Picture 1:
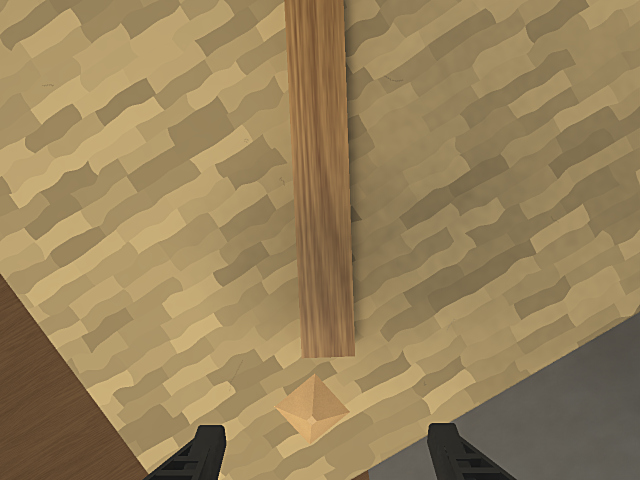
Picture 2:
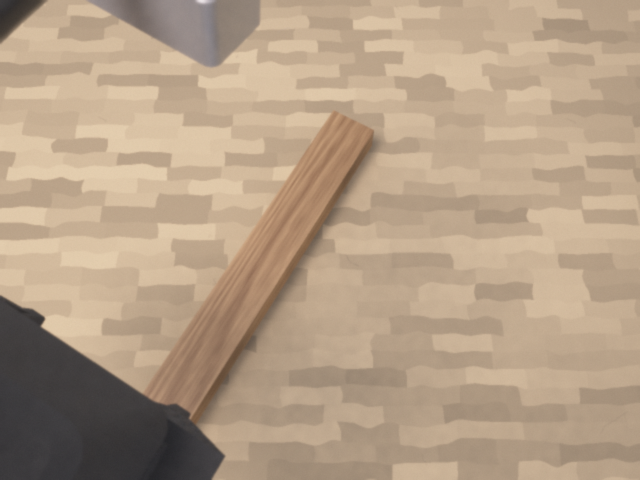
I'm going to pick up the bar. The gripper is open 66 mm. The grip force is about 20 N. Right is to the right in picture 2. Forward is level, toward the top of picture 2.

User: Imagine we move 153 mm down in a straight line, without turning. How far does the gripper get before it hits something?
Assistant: About 135 mm
